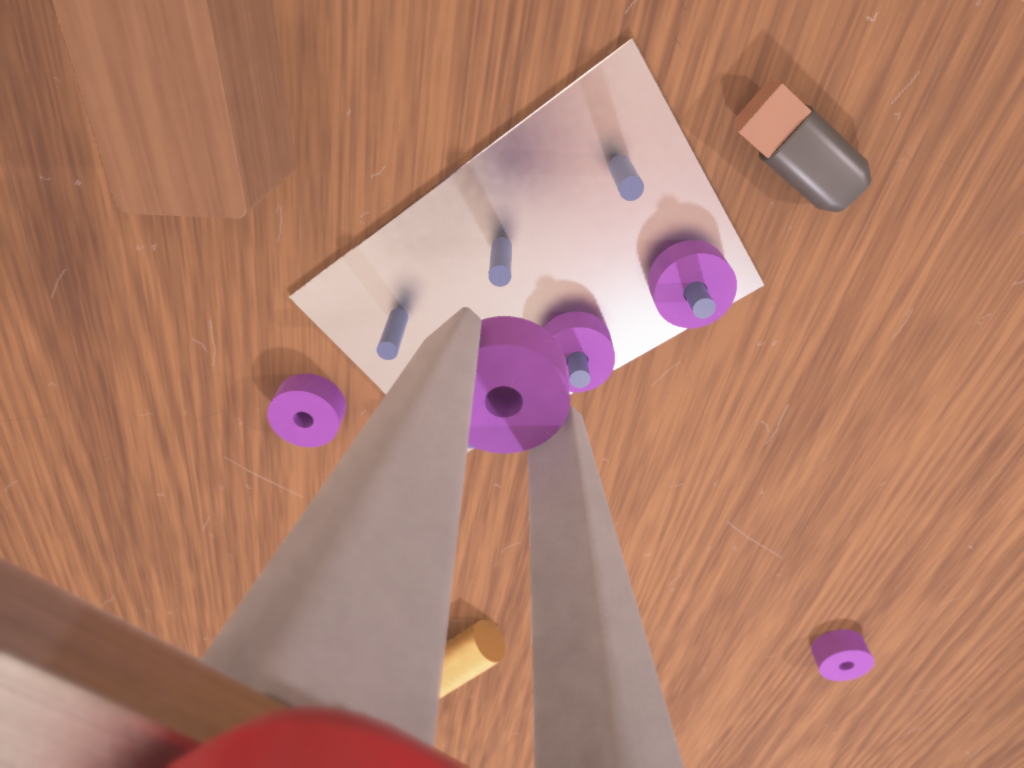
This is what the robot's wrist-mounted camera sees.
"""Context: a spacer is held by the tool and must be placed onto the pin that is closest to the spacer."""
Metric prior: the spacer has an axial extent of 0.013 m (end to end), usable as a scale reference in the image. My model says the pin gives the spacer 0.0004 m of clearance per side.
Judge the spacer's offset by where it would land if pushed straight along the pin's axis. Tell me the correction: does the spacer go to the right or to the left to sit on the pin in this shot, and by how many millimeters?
To the left, 3 millimeters

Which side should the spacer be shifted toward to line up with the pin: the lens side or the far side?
the far side

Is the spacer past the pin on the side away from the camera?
No
